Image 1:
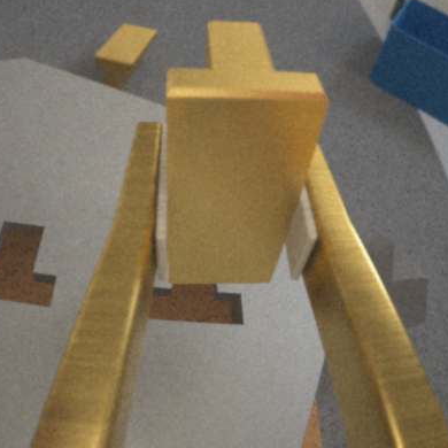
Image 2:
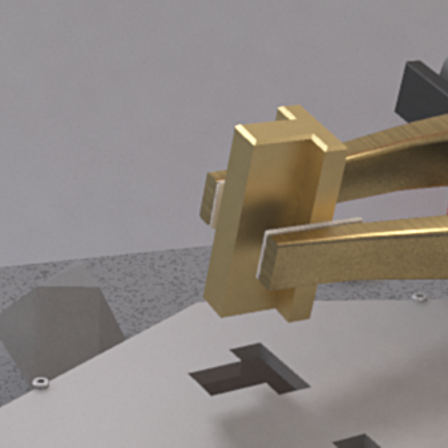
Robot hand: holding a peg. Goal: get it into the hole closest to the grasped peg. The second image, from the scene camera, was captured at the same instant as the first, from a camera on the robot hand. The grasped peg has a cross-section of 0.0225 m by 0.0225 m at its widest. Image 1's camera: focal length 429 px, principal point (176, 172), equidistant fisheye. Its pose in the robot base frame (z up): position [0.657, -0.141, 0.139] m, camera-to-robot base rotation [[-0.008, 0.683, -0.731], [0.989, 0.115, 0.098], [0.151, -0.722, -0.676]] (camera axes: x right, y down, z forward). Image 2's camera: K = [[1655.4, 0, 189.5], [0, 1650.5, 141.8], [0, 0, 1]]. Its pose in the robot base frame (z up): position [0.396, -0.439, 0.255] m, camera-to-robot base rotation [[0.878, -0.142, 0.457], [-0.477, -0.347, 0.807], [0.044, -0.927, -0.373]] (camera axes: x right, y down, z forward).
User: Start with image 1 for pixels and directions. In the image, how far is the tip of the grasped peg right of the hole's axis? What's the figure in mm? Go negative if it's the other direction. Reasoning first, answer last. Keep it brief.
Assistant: Tip at (217, 244), hole at (194, 280)
Gap along the axis ≈ 19.2 mm
Pushed straight in, it lands at (201, 286)
Its miss has a component of 8.4 px right
Scale that way ≈ 3.68 px/mm
Offset = 8.4 / 3.68 = 2.3 mm
So: 2.3
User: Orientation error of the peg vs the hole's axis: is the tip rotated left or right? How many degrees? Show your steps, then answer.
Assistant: Tip at (217, 244)
50 mm back along its center line: (241, 56)
If it were straight, that would be at (282, 54)
The difference has a component of 37.9 px left
At about 6.31 px/mm, that's 37.9 / 6.31 = 6.0 mm
Its back end leans asin(6.0 / 50) = 7° that way, so its tip points right
So: 7° right
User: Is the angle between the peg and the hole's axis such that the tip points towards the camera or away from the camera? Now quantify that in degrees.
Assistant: 5° away
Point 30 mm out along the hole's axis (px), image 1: (219, 207)
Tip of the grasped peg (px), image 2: (249, 303)
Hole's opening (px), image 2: (242, 374)
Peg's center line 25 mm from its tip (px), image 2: (266, 220)
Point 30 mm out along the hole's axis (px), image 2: (249, 269)
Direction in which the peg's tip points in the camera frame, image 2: [-0.15, 0.87, 0.46]
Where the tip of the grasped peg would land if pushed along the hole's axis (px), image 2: (245, 369)
